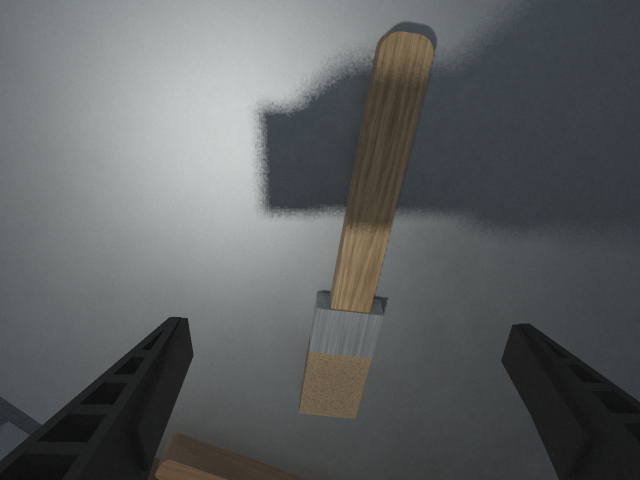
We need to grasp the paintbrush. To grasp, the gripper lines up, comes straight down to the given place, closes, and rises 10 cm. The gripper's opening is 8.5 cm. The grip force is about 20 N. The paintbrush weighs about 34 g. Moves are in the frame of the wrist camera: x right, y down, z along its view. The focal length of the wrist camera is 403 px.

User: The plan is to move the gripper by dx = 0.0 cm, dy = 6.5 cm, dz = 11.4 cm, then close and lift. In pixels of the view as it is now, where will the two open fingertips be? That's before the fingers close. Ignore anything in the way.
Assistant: (257, 404) and (410, 407)

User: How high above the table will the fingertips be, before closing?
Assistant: 0.5 cm

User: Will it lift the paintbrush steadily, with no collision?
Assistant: Yes

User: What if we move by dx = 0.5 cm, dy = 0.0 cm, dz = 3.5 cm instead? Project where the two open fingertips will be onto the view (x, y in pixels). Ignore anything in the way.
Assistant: (238, 312) and (475, 317)

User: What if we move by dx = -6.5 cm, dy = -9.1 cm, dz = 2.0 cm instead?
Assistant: (6, 35) and (273, 43)
